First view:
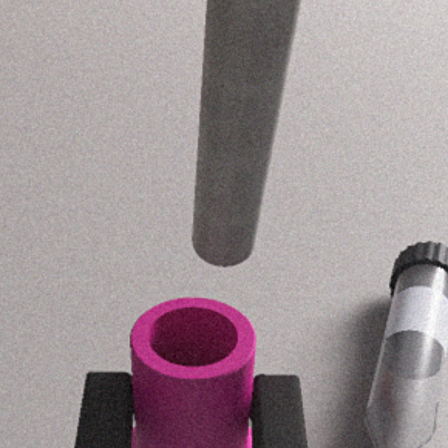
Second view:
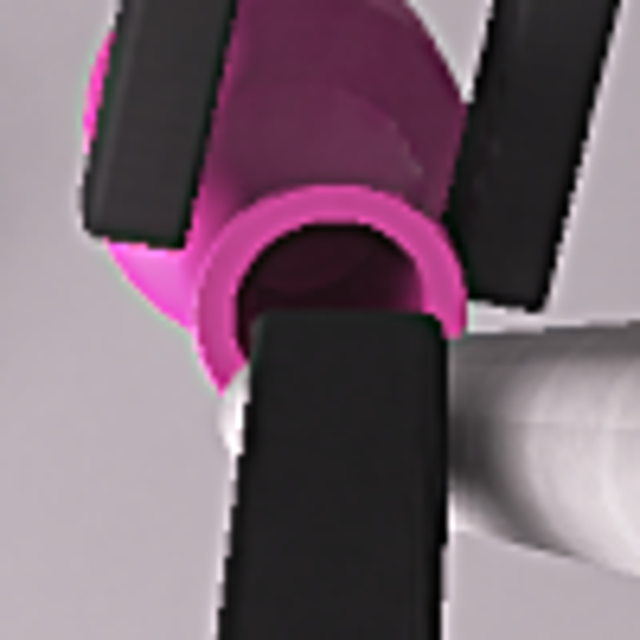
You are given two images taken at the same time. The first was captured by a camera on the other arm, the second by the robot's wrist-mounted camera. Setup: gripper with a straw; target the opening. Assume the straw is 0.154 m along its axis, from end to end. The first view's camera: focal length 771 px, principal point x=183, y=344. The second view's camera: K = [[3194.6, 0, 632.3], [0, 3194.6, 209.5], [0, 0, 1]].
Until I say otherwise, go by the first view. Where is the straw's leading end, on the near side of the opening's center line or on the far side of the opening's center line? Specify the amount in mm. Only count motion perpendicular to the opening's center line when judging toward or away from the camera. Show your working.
The first view: tip at x=223, y=240, opening at x=193, y=335
The second view: tip at x=289, y=416, opening at x=331, y=313
Let g be the gap along the axis, d the offset away from the first view's camera, and s the offset to the right in the first view
s ≈ 5.0 mm
In the first view it looks 16.6 mm out along the axis: 0.75 g + 0.66 d - 0.02 s = 16.6
In the second view it looks 6.8 mm out along the axis: 0.35 g + 0.81 d - 0.46 s = 6.8
Solving: g = 20.0 mm, d = 2.6 mm
Answer: far side, 2.6 mm
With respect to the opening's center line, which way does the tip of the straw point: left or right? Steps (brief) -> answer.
Tip at x=223, y=240
30 mm back along its center line: x=239, y=115
If it were straight, that would be at x=230, y=70
The difference has a component of 8.5 px right
At about 7.03 px/mm, that's 8.5 / 7.03 = 1.2 mm
Its tail end leans asin(1.2 / 30) = 2° that way, so its tip points left
Answer: left
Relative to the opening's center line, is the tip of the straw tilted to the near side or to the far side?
far side
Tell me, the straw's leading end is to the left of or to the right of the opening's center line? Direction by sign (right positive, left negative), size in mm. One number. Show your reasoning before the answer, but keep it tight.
Tip at x=223, y=240, opening at x=193, y=335
Gap along the axis ≈ 20.0 mm
Pushed straight in, it lands at x=219, y=327
Its miss has a component of 26.5 px right
Scale that way ≈ 5.29 px/mm
Offset = 26.5 / 5.29 = 5.0 mm
Answer: 5.0
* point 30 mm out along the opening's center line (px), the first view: x=194, y=197
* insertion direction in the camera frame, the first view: [0.00, 0.74, 0.67]
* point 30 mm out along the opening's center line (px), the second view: x=373, y=444
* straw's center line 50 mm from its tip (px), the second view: x=389, y=424
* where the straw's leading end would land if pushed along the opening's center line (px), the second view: x=267, y=330
